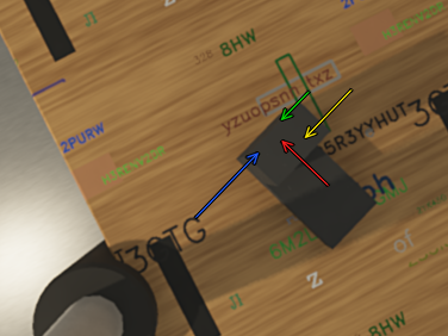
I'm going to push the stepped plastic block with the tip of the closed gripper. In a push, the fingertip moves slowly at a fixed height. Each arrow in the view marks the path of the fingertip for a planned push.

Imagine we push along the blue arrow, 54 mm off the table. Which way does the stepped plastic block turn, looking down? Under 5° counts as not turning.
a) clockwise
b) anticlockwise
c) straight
a
